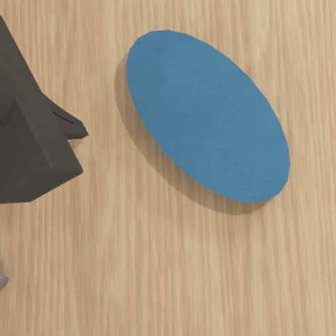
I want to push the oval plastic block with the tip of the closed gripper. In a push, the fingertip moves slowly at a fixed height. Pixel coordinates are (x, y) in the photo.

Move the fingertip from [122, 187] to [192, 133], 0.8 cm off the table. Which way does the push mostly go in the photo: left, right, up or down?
right

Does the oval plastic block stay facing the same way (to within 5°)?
Yes.
